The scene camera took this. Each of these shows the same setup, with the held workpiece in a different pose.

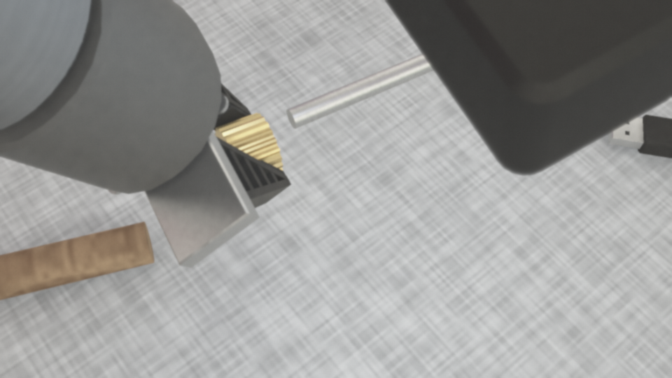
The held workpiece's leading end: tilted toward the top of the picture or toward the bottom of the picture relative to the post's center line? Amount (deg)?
Down, 1.6°
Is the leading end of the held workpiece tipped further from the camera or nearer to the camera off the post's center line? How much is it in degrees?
Further, 1.9°
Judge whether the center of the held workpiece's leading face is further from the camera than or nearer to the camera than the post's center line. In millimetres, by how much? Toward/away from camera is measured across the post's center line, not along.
Further, 2.7 mm
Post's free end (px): [291, 119]
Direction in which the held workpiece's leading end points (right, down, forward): [0.88, -0.37, 0.30]

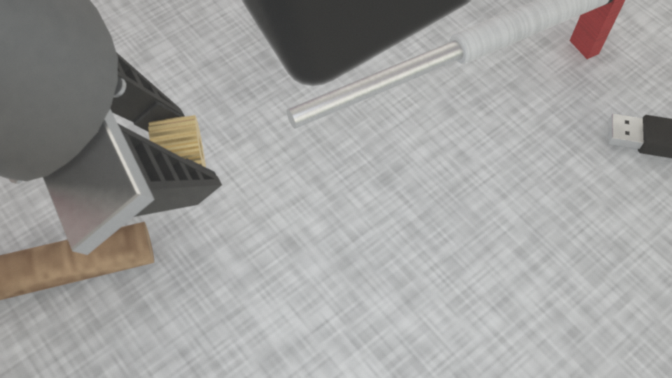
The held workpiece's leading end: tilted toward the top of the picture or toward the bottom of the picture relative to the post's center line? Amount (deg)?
Down, 13.5°
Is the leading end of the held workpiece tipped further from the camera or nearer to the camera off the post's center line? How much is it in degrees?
Nearer, 11.1°
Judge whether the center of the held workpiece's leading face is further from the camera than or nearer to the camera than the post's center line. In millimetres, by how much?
Further, 3.3 mm
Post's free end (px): [291, 119]
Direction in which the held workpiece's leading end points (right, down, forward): [0.98, -0.17, 0.11]

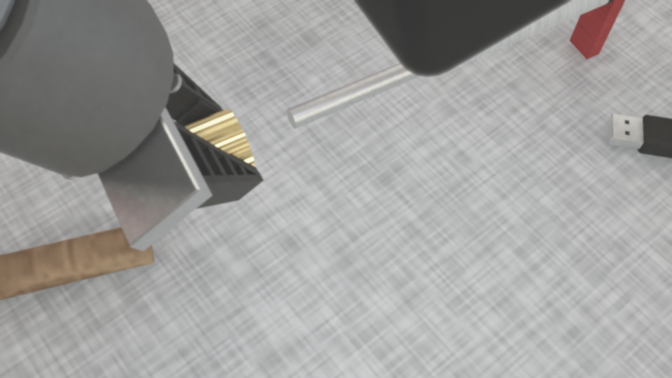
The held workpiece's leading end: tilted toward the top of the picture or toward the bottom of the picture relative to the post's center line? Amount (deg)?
0.0°
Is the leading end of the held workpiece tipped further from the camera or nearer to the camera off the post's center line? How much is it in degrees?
0.0°
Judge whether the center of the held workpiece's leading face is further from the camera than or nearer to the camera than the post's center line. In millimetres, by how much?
0.0 mm
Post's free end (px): [291, 119]
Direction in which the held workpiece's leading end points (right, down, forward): [0.88, -0.40, 0.27]

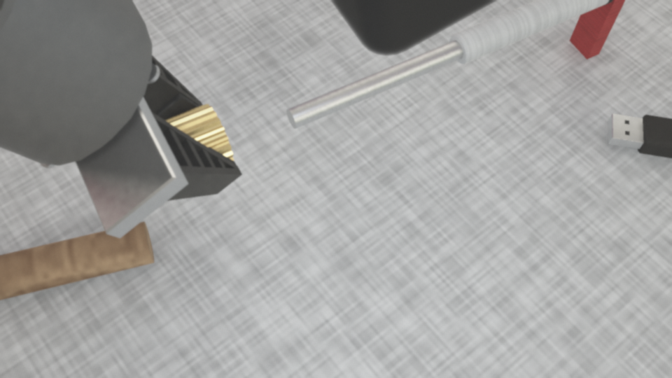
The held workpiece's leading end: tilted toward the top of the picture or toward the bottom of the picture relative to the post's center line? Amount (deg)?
Down, 0.2°
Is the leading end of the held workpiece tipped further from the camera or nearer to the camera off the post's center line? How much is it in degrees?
Further, 1.5°
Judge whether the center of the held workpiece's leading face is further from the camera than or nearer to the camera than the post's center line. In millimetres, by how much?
Further, 5.3 mm
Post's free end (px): [291, 119]
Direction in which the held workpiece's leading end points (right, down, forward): [0.87, -0.39, 0.30]

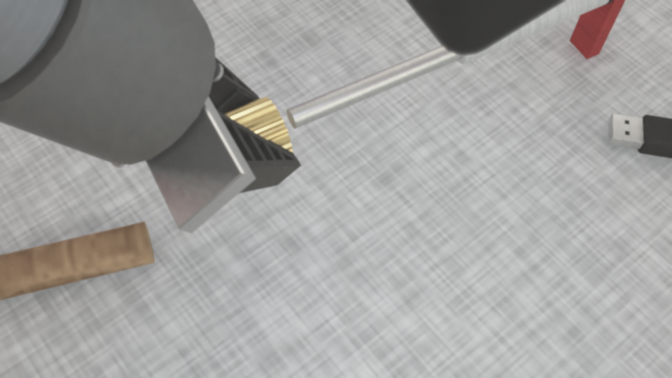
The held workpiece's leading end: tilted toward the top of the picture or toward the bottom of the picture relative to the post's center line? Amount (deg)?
Up, 0.5°
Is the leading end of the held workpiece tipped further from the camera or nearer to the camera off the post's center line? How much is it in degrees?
Nearer, 0.4°
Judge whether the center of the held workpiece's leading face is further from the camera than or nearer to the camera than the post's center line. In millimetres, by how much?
Further, 4.1 mm
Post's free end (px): [291, 119]
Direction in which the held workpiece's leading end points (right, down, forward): [0.88, -0.41, 0.26]

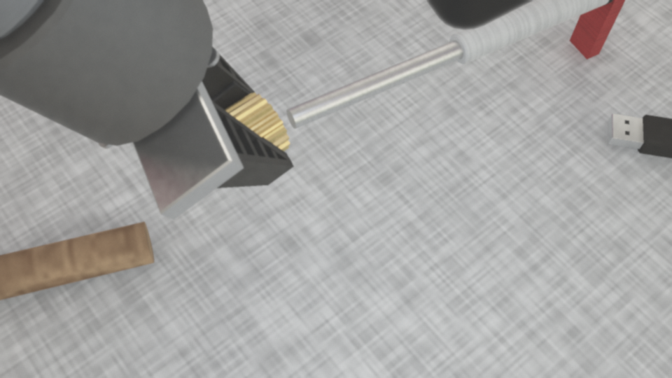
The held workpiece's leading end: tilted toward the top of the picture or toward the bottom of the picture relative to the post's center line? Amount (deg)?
Up, 9.7°
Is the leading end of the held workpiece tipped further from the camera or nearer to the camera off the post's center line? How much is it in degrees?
Further, 5.6°
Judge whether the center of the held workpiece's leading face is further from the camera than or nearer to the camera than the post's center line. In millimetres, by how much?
Further, 1.4 mm
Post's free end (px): [291, 119]
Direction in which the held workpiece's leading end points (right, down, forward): [0.77, -0.54, 0.34]

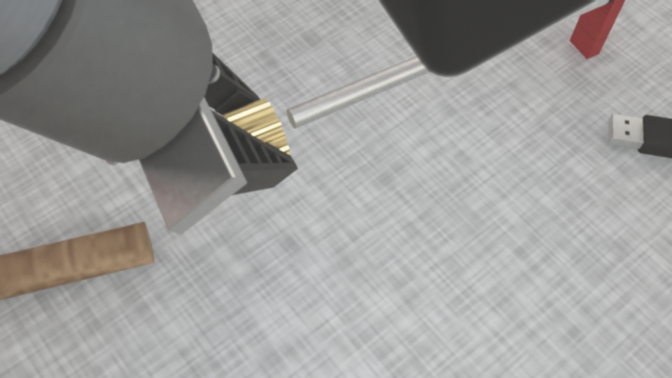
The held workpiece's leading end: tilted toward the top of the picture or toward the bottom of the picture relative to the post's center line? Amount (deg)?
Down, 0.8°
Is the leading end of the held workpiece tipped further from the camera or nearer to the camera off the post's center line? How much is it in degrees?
Nearer, 3.2°
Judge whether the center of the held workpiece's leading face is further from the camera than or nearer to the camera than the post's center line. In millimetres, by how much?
Further, 3.2 mm
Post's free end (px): [291, 119]
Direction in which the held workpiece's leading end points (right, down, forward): [0.90, -0.38, 0.22]

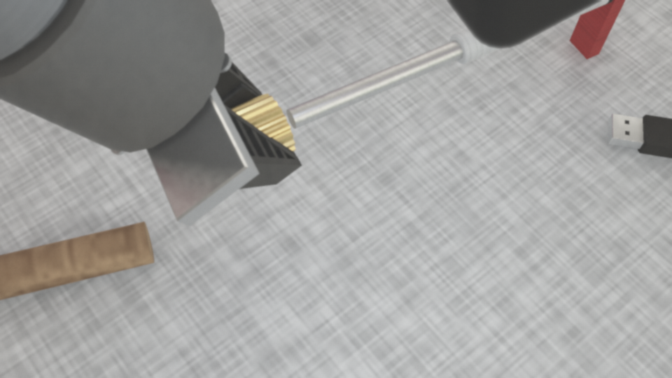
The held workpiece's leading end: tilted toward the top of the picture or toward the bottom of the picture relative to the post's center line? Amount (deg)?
Up, 1.9°
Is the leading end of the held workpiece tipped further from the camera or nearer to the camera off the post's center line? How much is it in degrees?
Further, 1.4°
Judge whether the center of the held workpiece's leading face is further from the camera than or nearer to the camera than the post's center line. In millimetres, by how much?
0.0 mm
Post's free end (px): [291, 119]
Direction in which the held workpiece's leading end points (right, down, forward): [0.86, -0.43, 0.29]
